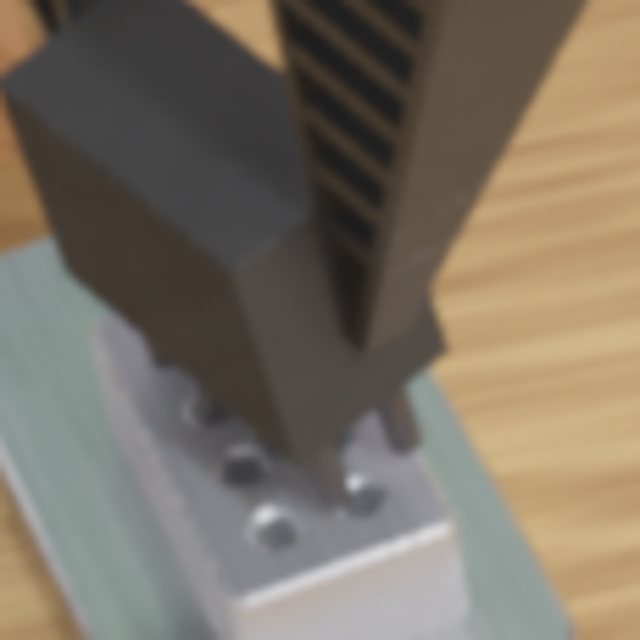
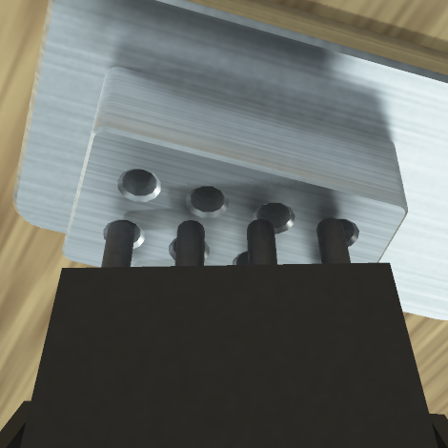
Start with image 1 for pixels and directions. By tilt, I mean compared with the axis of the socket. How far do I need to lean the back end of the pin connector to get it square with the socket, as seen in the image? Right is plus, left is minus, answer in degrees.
6°
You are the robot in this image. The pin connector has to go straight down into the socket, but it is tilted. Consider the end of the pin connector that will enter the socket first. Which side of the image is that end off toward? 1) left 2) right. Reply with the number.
2
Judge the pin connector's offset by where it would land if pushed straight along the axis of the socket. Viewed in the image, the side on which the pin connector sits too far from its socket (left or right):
Right
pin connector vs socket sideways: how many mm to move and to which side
2 mm, left
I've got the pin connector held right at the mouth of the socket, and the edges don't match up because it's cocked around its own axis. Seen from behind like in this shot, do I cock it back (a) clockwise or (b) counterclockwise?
a
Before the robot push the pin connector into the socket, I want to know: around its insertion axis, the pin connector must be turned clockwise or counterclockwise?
Clockwise
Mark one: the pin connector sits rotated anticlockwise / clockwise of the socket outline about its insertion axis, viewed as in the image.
anticlockwise
